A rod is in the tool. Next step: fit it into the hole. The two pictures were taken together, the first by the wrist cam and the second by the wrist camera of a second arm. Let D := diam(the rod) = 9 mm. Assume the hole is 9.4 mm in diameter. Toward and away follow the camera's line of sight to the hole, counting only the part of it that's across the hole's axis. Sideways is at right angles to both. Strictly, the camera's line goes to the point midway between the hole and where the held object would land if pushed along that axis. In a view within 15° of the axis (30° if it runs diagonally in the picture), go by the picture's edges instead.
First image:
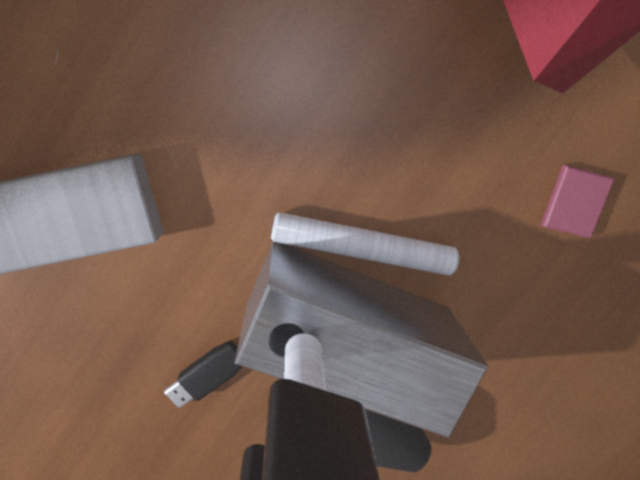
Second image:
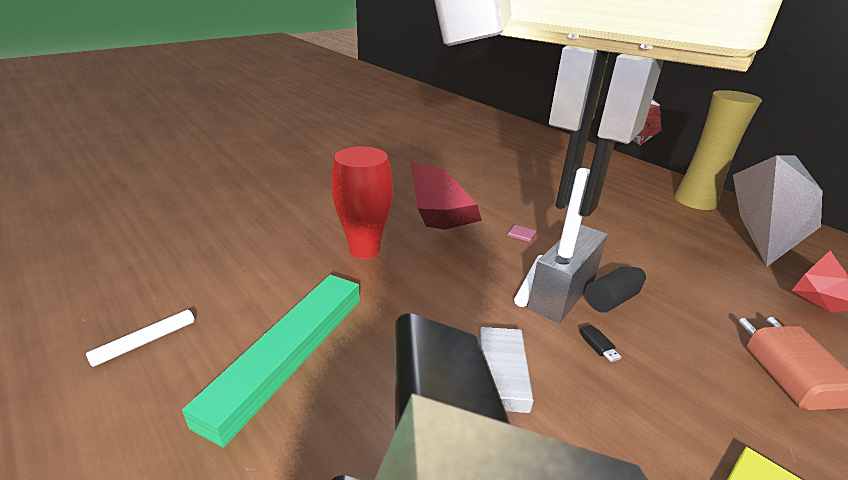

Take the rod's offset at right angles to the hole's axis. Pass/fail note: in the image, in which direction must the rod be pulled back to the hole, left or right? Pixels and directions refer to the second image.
Left
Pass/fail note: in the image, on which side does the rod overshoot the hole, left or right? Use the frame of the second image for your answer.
Right
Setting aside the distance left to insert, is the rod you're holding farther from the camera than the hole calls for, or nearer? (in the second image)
Farther
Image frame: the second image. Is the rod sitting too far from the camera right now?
Yes
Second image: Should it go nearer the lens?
Yes
